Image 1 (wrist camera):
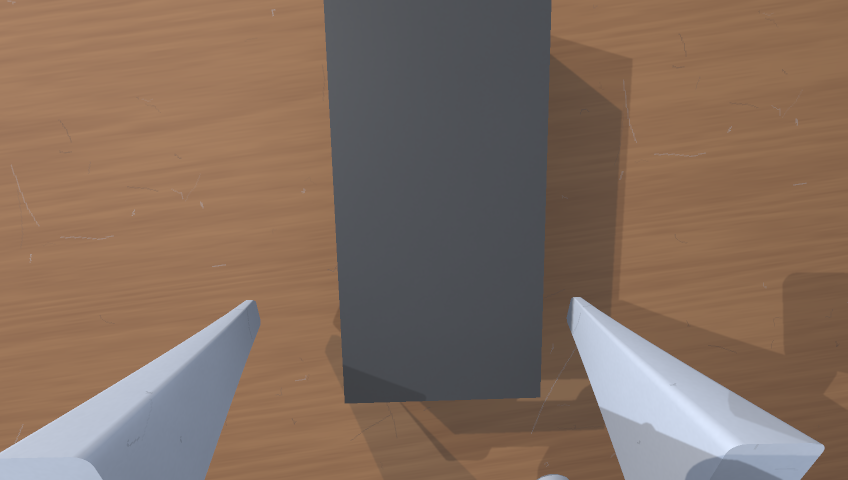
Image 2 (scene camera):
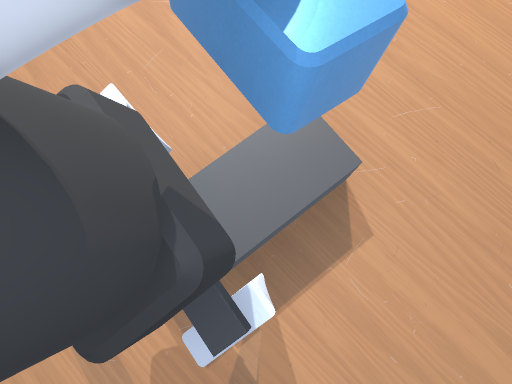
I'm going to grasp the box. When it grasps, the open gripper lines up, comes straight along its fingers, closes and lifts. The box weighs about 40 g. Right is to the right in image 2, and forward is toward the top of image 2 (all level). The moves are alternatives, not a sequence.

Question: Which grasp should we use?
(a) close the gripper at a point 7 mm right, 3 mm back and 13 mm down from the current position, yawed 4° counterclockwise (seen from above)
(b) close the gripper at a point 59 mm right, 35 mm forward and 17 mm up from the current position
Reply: (a)
